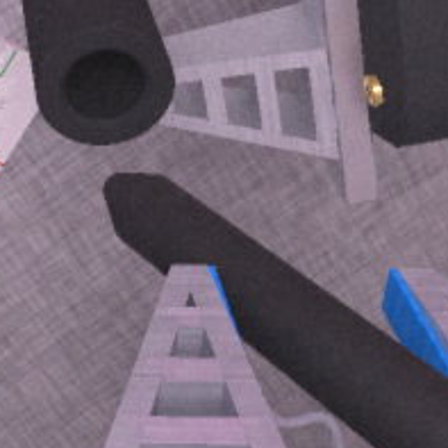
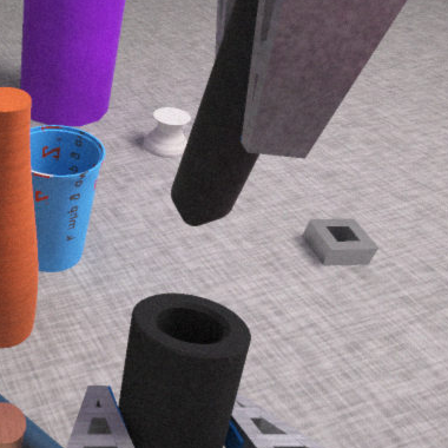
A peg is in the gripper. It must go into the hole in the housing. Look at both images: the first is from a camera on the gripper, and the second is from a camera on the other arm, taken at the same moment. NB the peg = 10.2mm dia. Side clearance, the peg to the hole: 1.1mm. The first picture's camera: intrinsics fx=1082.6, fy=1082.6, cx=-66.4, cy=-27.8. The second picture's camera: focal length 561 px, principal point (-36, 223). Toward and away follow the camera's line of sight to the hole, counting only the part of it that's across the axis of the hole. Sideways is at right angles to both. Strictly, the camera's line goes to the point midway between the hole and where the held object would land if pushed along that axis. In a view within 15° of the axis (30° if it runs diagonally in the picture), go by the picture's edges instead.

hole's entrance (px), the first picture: (105, 88)
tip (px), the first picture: (114, 185)
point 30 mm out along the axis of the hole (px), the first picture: (137, 212)
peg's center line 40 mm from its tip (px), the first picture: (354, 369)
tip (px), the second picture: (193, 217)
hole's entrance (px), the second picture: (190, 321)
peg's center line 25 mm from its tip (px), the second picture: (236, 115)
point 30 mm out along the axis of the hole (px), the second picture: (219, 172)
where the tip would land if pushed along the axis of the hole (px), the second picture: (175, 315)
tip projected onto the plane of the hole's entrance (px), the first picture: (94, 103)

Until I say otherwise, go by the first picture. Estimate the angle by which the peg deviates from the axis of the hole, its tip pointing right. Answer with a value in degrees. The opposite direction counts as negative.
-30

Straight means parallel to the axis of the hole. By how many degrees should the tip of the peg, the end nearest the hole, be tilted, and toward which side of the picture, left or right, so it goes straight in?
30° to the right

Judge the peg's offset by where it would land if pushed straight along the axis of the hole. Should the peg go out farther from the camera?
No

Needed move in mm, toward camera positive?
2.1 mm

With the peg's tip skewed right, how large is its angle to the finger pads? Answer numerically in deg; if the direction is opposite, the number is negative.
-31

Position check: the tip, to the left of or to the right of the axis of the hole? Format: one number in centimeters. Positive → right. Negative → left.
-0.21

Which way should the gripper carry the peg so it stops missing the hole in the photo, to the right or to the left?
It should carry it to the right.

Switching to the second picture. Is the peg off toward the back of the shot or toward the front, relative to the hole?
Toward the back

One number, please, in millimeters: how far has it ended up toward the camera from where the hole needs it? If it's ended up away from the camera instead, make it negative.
-1.0 mm
